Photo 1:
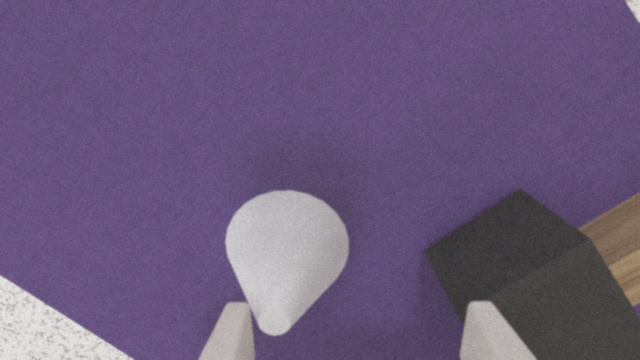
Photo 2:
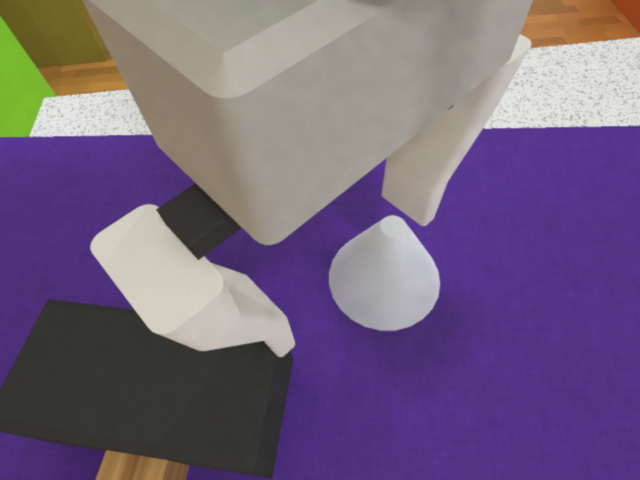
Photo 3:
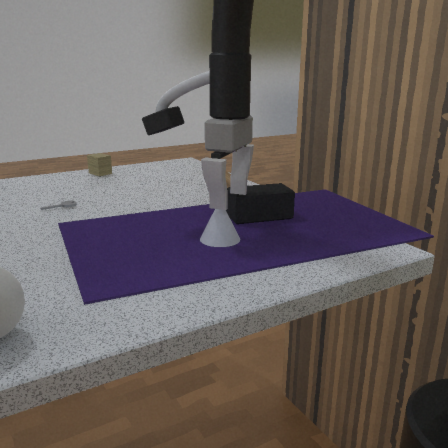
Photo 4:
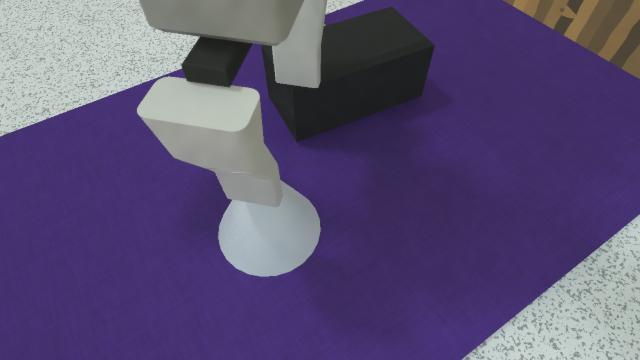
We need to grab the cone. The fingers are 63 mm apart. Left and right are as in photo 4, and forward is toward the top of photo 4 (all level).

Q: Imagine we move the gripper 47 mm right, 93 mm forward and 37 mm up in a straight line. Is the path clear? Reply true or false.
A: true
